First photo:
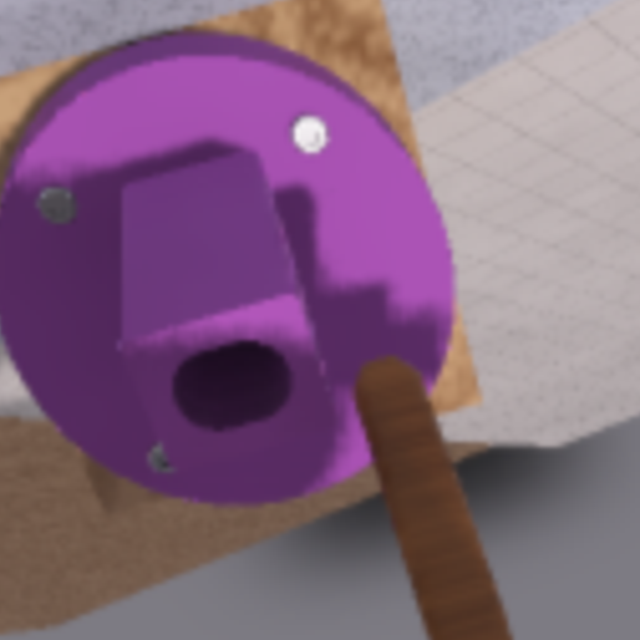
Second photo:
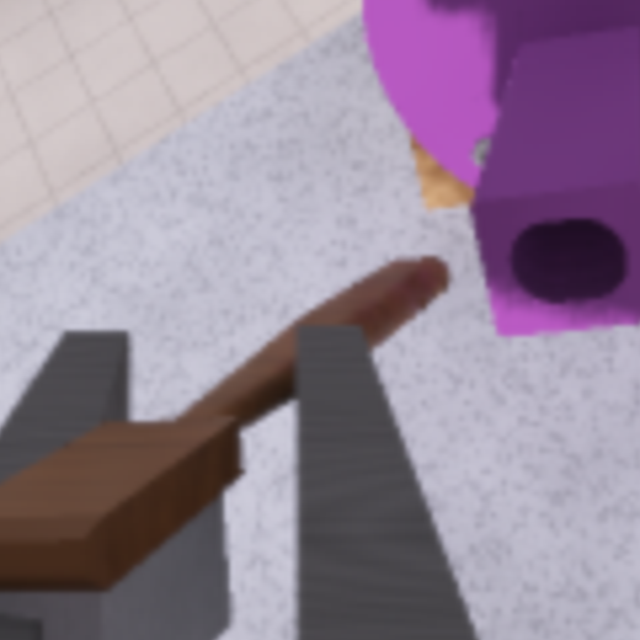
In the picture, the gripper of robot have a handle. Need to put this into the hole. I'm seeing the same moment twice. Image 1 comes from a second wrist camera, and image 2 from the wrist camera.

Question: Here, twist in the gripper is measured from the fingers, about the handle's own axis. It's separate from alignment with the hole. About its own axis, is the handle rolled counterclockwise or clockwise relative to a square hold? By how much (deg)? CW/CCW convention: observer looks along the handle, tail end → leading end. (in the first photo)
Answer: counterclockwise, 5°
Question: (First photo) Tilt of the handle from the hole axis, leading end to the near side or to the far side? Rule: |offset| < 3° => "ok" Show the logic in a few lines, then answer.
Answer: Leading end at [381, 367]
30 mm back along its center line: [436, 533]
If it were straight, that would be at [418, 471]
The difference has a component of 70.6 px to the far side
At about 7.77 px/mm, that's 70.6 / 7.77 = 9.1 mm
Its tail end leans asin(9.1 / 30) = 18° that way, so its leading end points to the near side
=> near side
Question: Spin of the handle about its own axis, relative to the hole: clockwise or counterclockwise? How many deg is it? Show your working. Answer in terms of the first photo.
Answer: Across its leading end, its midline runs from [360, 372] to [401, 362]
Matched to the hole, that would run from [360, 373] to [401, 361]
So it's rolled about 2° clockwise
=> clockwise, 2°
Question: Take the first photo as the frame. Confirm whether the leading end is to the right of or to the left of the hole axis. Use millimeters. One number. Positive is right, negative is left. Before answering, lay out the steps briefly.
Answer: Leading end at [381, 367], hole at [232, 386]
Gap along the axis ≈ 3.0 mm
Pushed straight in, it lands at [377, 358]
Its miss has a component of 147.3 px right
Scale that way ≈ 7.75 px/mm
Offset = 147.3 / 7.75 = 19.0 mm
=> 19.0
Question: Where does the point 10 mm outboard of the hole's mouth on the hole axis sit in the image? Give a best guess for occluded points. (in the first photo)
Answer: [237, 418]
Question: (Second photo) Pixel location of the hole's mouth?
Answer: [568, 260]
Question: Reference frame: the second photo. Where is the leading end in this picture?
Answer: [422, 273]
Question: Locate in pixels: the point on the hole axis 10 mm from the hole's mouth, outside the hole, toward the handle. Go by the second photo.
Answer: [563, 297]
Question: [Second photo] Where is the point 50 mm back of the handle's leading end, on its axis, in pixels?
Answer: [315, 348]
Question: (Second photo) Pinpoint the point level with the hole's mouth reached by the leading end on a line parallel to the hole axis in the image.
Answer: [425, 262]
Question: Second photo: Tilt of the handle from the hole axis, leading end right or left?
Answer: right
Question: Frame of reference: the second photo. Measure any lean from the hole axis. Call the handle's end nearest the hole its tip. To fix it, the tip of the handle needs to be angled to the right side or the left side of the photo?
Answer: It needs to be angled to the left side.
